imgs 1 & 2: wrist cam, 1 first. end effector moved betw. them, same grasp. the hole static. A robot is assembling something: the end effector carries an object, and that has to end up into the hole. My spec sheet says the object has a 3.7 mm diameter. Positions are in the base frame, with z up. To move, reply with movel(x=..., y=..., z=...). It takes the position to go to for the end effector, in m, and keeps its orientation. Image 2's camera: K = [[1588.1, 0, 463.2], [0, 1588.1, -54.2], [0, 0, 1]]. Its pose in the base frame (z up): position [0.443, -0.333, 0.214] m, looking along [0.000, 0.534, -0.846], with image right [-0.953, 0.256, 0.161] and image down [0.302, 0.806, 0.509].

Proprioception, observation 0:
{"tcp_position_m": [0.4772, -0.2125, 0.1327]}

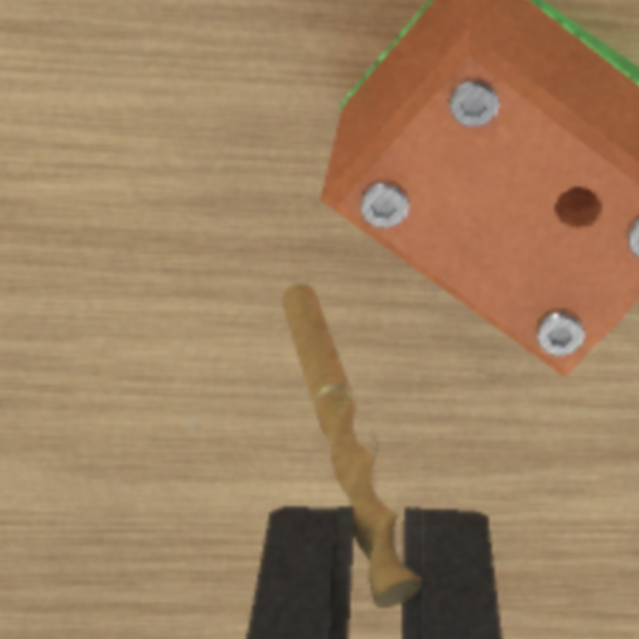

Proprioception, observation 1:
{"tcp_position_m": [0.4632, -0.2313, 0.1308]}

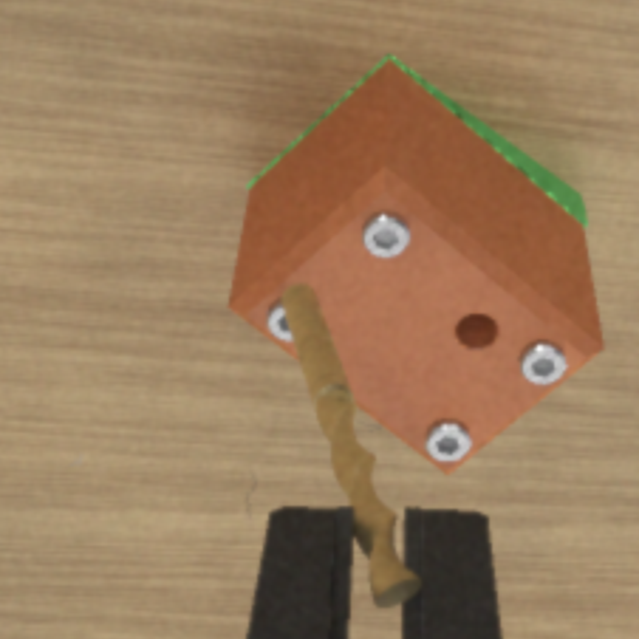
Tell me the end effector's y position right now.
-0.2313 m
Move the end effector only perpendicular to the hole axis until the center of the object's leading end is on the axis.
movel(x=0.4499, y=-0.2086, z=0.1360)
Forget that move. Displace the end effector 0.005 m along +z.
movel(x=0.4632, y=-0.2313, z=0.1358)
